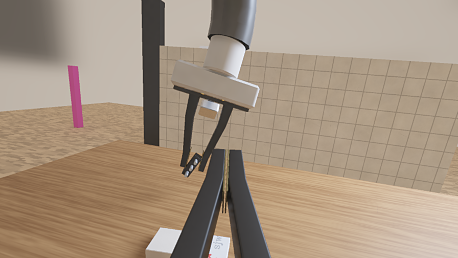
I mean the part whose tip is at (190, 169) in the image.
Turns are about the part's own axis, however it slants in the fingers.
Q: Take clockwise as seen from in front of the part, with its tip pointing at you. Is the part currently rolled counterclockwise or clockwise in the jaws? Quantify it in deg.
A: clockwise, 21°

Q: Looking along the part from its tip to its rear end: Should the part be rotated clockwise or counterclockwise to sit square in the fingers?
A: counterclockwise
